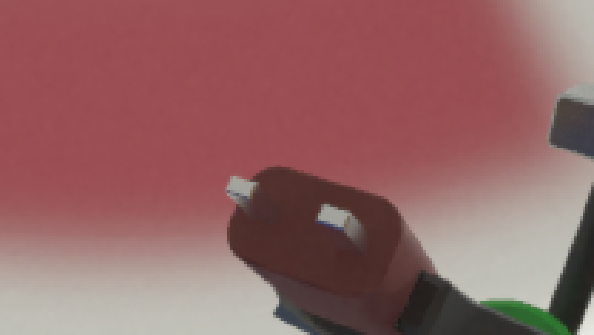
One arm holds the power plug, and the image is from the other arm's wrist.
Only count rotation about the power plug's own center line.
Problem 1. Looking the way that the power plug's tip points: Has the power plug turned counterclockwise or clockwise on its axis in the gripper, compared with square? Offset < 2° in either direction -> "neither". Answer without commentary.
clockwise

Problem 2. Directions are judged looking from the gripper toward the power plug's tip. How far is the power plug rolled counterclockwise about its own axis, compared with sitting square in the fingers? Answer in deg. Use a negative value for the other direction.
-5.3

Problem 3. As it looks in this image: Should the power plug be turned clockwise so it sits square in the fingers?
yes
